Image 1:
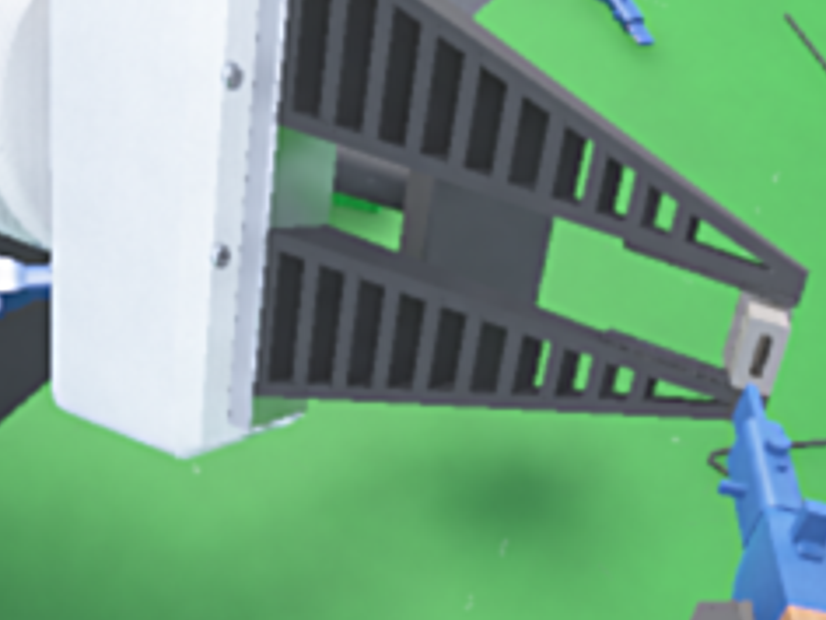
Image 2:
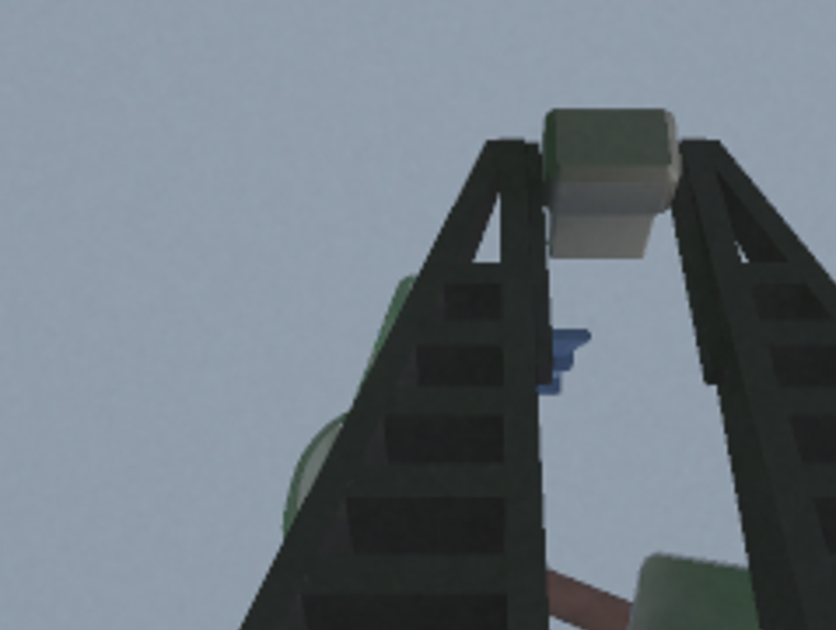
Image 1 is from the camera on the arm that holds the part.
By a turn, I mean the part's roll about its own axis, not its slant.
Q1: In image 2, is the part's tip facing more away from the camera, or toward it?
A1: Toward
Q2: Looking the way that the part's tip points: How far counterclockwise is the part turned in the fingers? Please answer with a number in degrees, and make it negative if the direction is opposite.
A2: -20
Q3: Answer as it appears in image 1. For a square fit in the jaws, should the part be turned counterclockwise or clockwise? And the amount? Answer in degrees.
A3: Counterclockwise, 20 degrees
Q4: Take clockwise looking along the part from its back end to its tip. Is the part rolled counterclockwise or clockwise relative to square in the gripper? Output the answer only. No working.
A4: Clockwise
